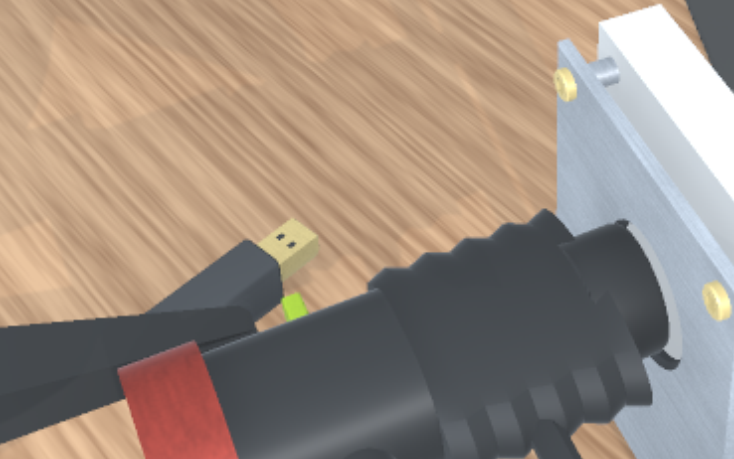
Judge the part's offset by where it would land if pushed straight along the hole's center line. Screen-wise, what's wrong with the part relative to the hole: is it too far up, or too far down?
It's too far up on the screen.

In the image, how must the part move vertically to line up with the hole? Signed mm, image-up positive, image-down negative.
-1.8 mm

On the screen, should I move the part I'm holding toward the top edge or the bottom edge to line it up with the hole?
bottom

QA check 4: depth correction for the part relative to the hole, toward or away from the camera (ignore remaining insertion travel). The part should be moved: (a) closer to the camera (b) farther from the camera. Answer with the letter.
b

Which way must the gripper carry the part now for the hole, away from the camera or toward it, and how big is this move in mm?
Away from the camera, 2.6 mm.

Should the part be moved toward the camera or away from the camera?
away from the camera

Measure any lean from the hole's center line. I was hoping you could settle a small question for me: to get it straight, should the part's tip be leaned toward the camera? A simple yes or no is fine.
No

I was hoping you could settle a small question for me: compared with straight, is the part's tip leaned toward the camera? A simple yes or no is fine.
Yes

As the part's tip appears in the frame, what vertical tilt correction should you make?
Tip tilted down

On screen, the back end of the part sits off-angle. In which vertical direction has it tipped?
Down

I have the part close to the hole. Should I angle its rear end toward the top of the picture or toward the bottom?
Top
